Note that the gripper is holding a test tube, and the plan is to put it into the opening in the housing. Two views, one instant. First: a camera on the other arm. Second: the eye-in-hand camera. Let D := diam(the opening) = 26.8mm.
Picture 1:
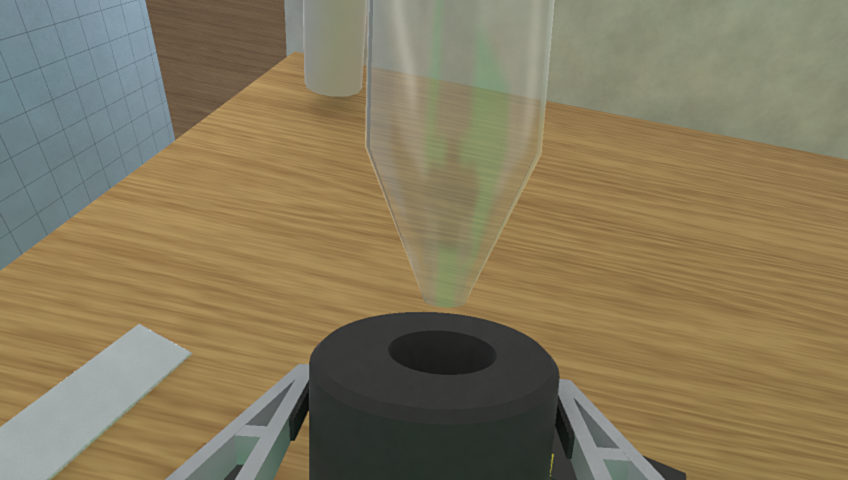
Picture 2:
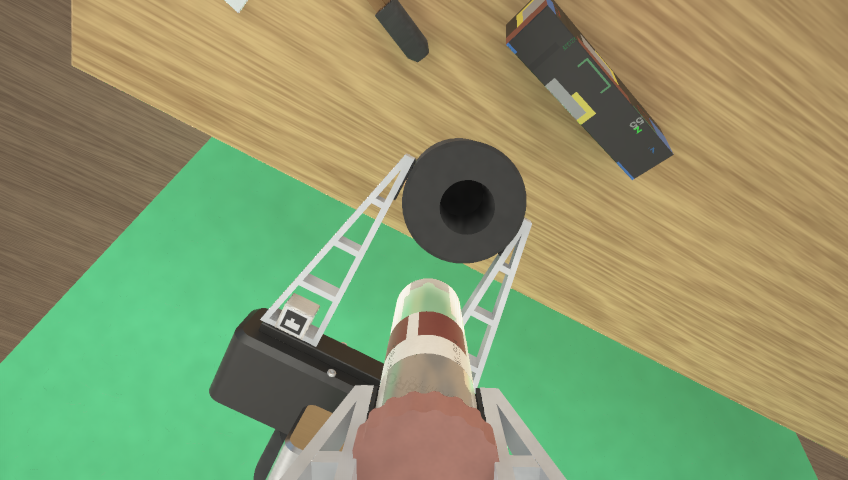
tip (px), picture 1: (444, 301)
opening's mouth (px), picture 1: (442, 350)
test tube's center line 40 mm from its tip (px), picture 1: (458, 30)
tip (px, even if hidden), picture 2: (428, 289)
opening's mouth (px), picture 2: (467, 207)
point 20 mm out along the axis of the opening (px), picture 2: (470, 215)
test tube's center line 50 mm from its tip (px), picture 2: (427, 339)
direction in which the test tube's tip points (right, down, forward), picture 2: [0.02, -0.23, 0.97]
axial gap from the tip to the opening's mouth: 24.2 mm
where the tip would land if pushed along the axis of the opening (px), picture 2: (428, 272)
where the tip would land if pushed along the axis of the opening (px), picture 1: (437, 441)

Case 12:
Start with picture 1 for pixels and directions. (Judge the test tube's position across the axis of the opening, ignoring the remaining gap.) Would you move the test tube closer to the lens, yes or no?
No

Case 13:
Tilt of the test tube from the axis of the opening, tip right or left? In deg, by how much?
0 degrees
